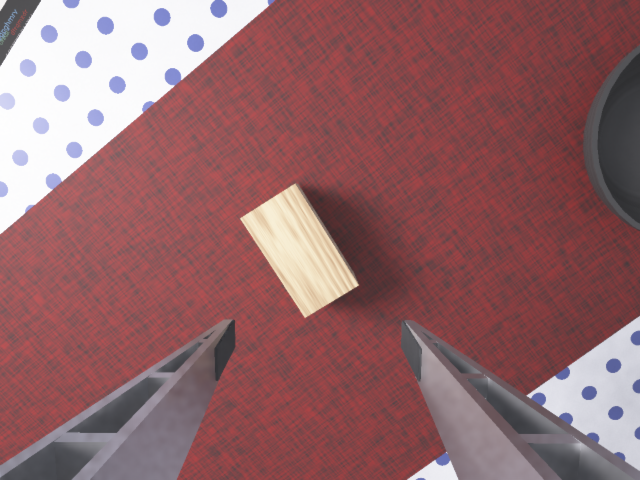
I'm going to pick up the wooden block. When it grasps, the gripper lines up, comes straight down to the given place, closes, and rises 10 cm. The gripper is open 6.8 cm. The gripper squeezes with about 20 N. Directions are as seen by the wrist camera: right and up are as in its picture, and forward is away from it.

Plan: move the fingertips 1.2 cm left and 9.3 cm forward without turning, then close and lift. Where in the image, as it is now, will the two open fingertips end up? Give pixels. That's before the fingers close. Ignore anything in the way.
(247, 300) and (354, 300)

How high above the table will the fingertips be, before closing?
1.7 cm

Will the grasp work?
No

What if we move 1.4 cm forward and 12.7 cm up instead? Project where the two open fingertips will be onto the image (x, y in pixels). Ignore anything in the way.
(242, 39) and (394, 40)

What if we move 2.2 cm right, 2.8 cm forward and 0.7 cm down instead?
(294, 335) and (436, 335)

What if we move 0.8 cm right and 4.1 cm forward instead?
(268, 314) and (401, 315)

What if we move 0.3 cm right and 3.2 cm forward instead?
(255, 317) and (395, 318)

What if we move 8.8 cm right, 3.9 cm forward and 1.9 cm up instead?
(426, 278) and (560, 279)

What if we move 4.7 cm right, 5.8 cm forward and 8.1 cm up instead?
(341, 162) and (464, 162)

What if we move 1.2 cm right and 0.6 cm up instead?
(265, 319) and (430, 320)

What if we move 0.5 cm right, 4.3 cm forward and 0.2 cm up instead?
(262, 310) and (394, 310)
